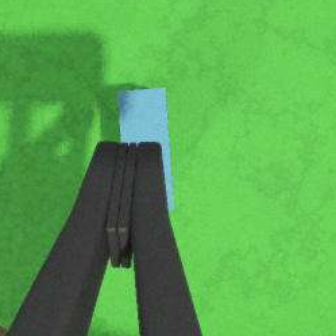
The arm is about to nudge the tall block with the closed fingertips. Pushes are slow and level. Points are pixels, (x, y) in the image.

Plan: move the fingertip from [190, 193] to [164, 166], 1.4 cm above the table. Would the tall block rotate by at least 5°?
Yes.
